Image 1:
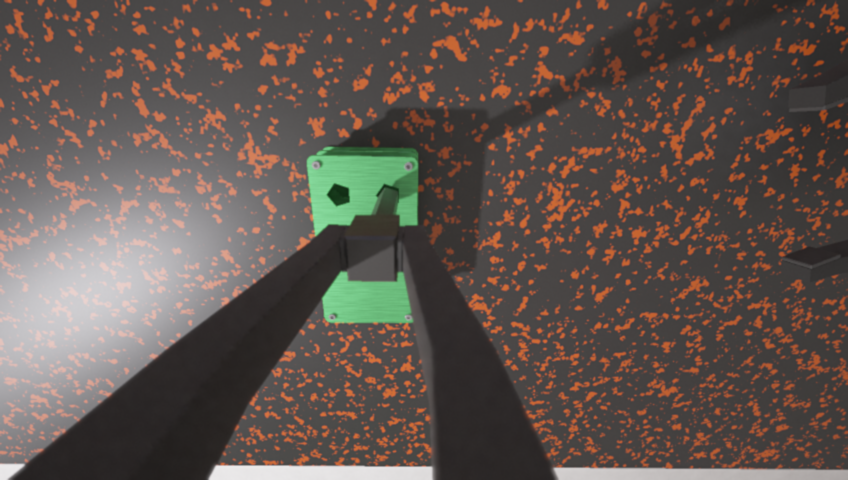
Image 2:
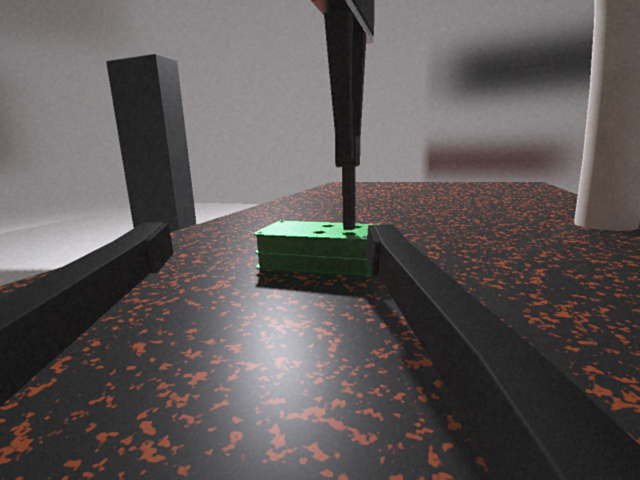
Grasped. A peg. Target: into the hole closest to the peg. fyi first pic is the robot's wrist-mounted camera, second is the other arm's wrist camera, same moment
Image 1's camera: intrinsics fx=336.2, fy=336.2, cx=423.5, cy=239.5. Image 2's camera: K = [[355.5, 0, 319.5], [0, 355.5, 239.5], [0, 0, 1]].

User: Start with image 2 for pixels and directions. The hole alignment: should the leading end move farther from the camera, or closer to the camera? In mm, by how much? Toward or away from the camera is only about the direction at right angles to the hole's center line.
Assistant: Farther, 1 mm
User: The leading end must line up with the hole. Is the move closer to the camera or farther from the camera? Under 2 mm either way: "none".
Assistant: none
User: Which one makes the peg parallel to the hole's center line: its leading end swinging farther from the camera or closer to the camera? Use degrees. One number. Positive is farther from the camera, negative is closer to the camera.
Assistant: 0
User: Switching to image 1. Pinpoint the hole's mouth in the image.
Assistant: (388, 195)
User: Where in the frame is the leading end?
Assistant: (389, 197)
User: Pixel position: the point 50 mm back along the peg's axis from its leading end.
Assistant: (380, 228)
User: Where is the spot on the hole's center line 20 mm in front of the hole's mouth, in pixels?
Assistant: (385, 205)
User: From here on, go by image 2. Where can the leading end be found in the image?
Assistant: (348, 229)
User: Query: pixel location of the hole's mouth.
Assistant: (348, 233)
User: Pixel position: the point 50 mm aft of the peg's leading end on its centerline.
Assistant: (348, 174)
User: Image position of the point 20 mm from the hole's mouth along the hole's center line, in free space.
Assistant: (348, 212)
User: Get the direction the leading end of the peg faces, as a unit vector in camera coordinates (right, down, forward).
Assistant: [0.03, 0.97, 0.25]
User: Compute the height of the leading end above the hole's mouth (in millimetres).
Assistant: 4 mm
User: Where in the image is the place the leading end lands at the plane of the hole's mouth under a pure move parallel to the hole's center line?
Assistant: (348, 233)
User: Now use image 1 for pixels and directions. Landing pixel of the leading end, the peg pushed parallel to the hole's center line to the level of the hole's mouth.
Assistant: (389, 195)
